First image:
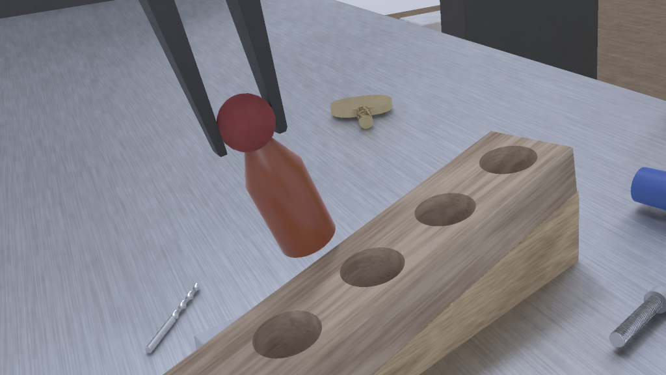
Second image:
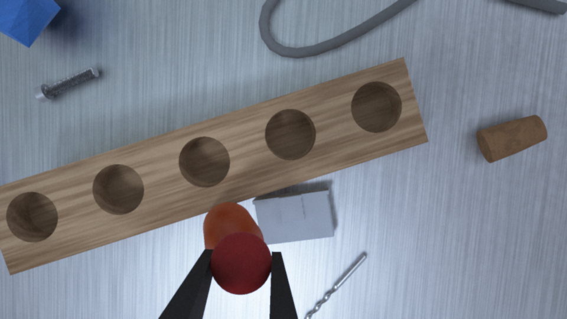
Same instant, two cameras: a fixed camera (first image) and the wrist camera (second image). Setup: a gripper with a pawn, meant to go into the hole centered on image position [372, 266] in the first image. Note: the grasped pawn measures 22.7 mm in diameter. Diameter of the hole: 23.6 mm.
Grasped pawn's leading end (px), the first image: [308, 237]
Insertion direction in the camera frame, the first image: [0.22, 0.86, 0.47]
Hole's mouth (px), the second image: [204, 162]
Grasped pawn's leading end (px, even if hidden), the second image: [228, 226]
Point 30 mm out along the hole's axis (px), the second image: [191, 167]
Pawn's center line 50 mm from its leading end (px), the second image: [240, 259]
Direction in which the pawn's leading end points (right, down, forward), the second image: [-0.21, -0.07, 0.98]
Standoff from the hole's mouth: 3.8 mm
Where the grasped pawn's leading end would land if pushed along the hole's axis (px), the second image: [229, 224]
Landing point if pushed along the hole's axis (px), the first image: [310, 246]
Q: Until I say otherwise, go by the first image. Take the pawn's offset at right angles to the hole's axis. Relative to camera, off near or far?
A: Far
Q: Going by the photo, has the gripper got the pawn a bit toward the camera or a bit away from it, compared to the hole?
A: A bit away from the camera, 24.0 mm.
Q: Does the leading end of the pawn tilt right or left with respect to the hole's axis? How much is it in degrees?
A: Right, 10.3 deg
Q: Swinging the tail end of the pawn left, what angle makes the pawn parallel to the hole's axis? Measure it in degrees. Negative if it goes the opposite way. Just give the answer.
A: -10.3
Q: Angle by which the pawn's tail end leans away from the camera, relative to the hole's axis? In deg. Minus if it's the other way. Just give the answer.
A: -3.2
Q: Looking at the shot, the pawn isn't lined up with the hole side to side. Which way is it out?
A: Left
